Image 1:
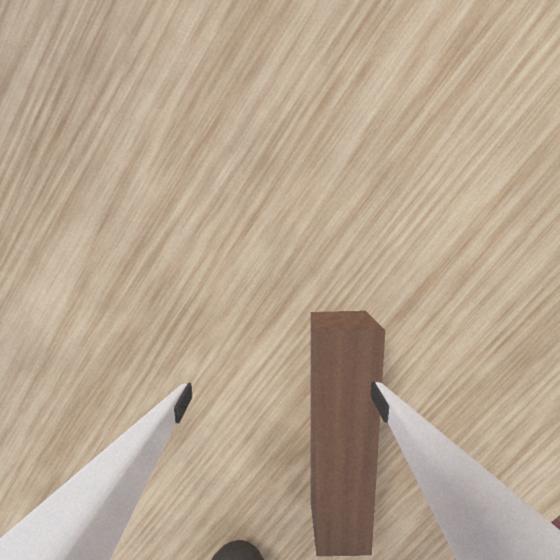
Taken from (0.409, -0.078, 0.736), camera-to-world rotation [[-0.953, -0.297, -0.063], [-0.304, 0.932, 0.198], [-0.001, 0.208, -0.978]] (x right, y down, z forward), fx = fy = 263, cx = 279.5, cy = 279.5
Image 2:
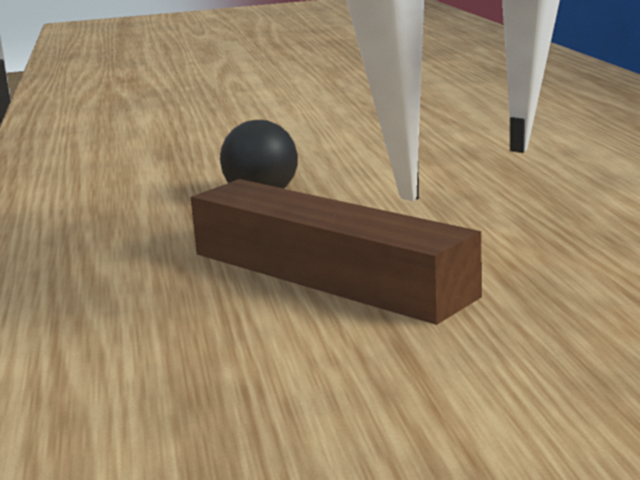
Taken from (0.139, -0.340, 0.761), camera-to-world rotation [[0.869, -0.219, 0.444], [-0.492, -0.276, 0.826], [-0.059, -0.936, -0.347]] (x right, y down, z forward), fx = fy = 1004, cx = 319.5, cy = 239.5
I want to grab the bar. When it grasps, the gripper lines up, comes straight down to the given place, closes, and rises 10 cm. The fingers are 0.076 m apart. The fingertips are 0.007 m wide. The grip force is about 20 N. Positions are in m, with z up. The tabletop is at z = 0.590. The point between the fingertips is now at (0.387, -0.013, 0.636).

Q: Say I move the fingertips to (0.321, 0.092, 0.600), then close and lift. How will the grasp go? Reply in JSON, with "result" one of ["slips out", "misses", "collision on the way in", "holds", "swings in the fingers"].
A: {"result": "holds"}

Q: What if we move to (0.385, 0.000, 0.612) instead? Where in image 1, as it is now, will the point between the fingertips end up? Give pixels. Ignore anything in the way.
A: (277, 382)

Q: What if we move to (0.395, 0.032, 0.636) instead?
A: (235, 467)
